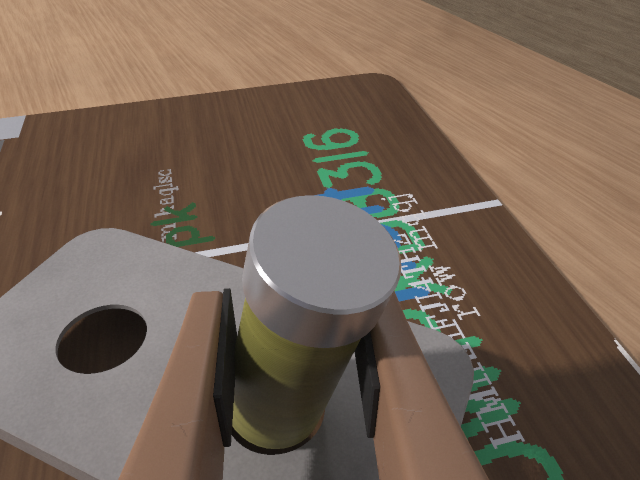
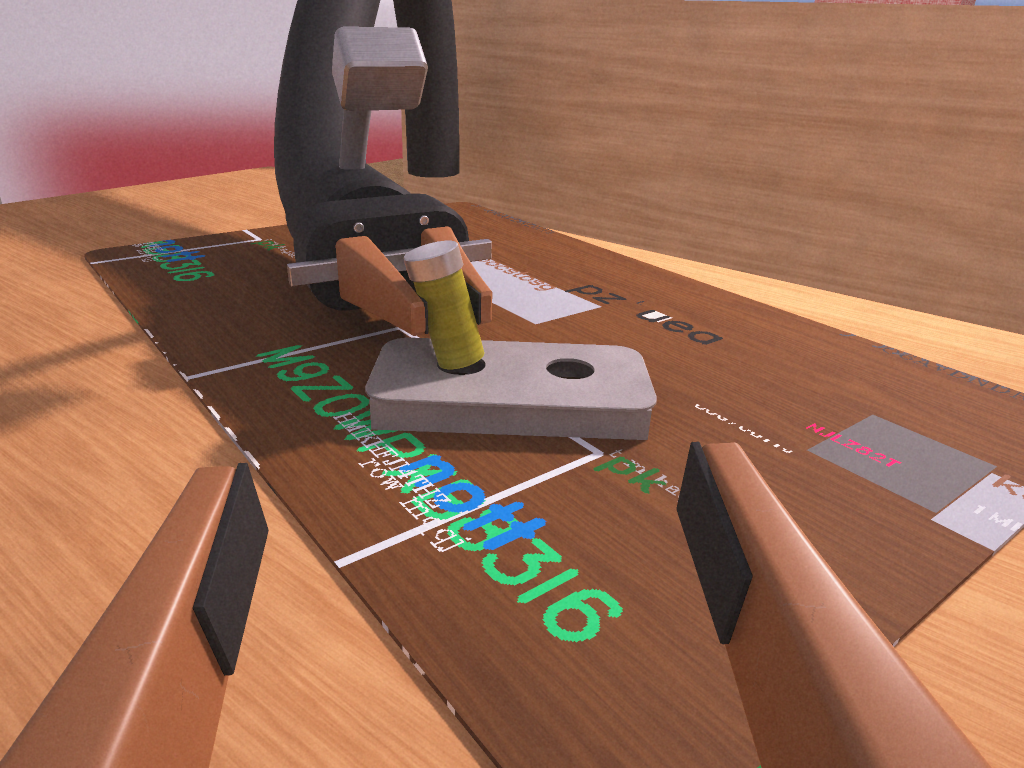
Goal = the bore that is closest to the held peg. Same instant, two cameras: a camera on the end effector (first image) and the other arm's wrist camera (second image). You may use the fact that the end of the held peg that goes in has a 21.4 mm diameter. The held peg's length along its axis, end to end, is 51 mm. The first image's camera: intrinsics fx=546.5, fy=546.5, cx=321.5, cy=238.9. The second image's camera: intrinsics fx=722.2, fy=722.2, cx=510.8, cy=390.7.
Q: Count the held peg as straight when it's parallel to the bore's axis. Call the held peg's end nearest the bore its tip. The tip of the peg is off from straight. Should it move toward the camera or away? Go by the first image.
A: toward
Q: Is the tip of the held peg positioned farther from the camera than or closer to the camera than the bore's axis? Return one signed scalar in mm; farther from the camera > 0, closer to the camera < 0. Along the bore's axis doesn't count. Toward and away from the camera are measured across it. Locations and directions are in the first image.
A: 0.0
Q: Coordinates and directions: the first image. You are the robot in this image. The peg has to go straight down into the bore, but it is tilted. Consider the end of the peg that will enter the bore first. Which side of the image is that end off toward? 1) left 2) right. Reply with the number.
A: 1
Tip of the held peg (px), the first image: (274, 400)
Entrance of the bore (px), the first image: (275, 407)
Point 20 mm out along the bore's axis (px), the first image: (268, 351)
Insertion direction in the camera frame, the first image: [0.01, 0.76, 0.65]
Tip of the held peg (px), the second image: (461, 358)
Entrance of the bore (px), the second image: (461, 364)
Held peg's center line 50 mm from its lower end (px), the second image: (431, 252)
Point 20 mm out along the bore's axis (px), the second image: (461, 323)
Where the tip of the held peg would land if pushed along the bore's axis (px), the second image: (461, 364)
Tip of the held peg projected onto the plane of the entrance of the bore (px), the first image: (274, 407)
